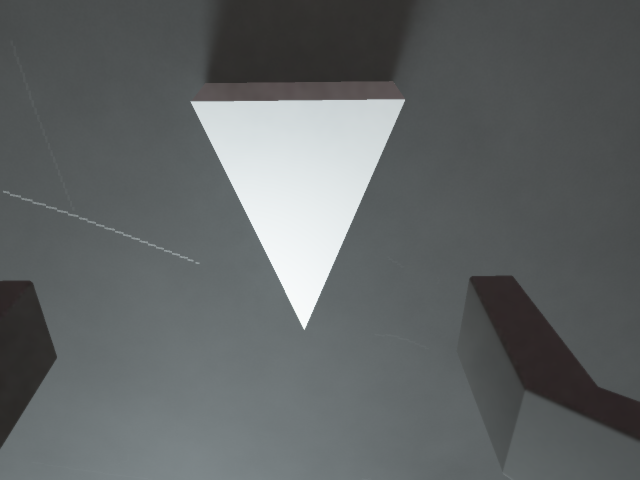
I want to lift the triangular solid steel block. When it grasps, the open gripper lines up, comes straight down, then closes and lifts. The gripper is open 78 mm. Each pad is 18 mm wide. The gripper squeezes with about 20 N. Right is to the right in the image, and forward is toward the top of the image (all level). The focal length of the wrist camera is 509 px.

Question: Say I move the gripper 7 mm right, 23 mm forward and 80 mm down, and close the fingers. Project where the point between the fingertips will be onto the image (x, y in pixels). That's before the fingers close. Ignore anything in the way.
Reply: (296, 93)

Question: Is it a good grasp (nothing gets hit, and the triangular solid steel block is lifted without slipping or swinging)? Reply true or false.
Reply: true
